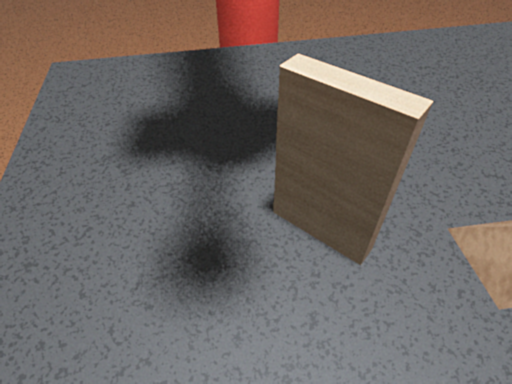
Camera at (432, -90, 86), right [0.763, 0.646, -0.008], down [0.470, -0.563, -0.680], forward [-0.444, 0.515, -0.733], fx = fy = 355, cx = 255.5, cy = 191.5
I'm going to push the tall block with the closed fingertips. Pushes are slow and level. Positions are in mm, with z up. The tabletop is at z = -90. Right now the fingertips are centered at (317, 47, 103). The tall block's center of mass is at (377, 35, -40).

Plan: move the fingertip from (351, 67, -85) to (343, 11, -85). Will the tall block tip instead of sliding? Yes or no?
No

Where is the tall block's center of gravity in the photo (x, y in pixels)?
(332, 171)
